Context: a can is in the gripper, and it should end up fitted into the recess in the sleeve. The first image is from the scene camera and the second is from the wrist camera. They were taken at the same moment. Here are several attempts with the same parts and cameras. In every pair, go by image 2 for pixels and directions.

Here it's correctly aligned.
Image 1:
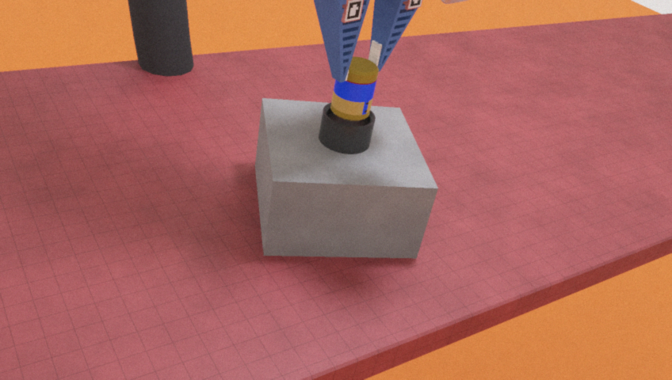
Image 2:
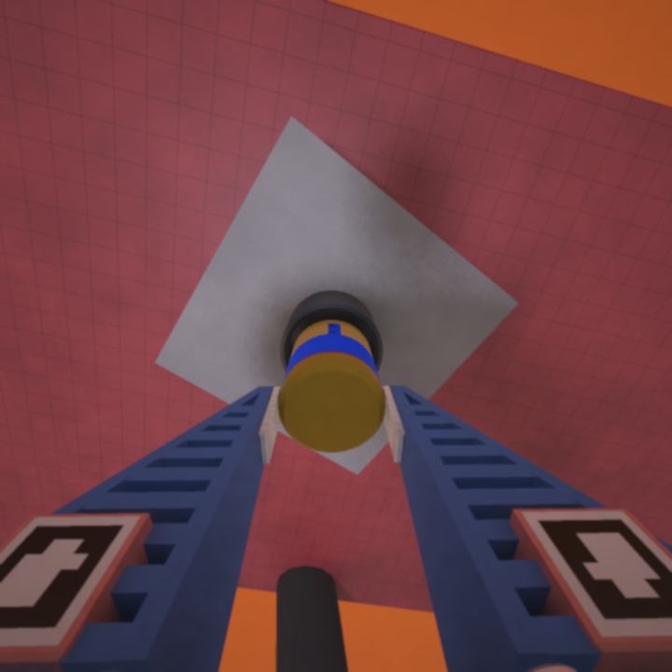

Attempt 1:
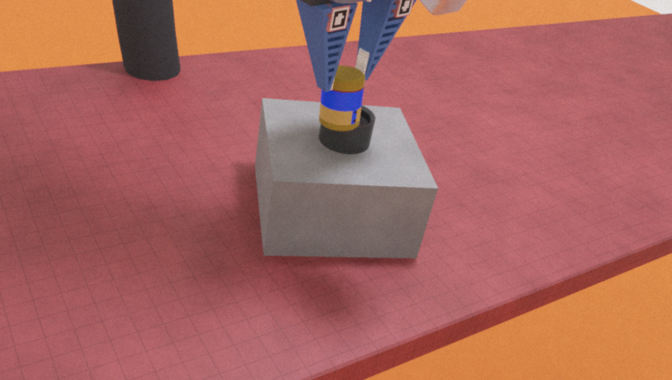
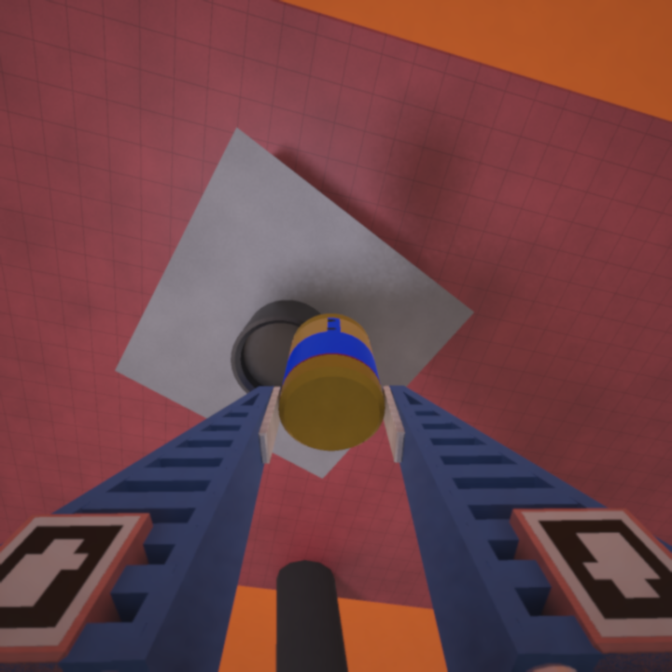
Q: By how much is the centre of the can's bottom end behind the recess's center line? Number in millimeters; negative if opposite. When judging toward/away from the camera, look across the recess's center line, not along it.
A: -12.5

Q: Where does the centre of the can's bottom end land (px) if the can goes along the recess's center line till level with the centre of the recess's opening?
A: (330, 346)

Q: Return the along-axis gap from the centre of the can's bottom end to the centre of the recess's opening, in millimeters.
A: 1.4 mm

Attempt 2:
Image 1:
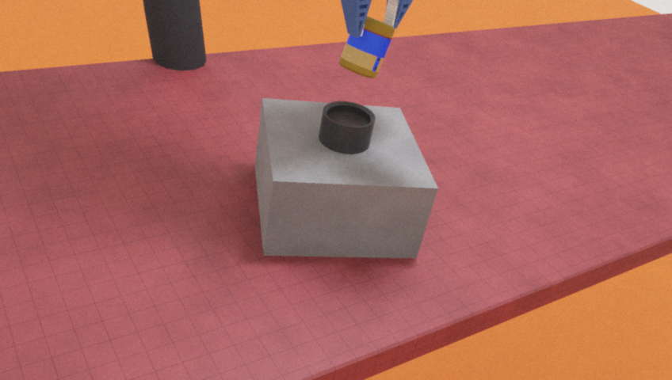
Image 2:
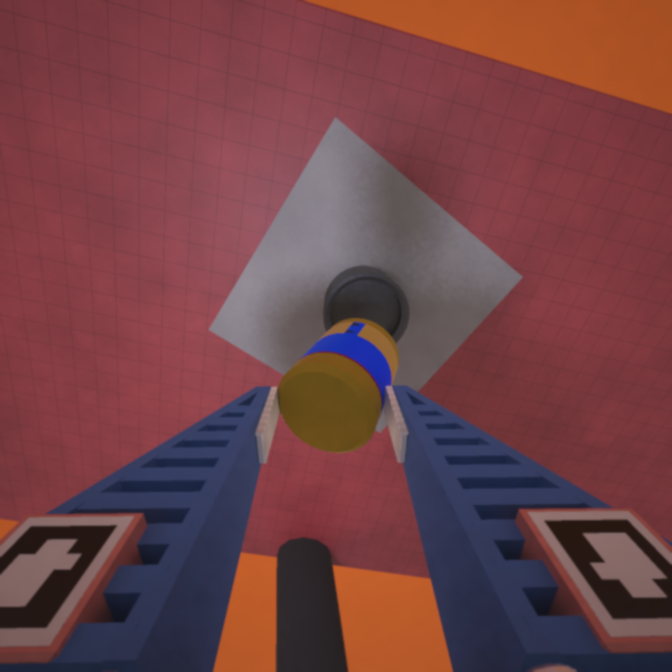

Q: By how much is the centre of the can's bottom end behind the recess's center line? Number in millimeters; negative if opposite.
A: 3.8

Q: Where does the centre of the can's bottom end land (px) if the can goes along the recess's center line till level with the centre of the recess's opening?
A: (354, 327)

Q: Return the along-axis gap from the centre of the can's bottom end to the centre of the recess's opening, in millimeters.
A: 35.3 mm
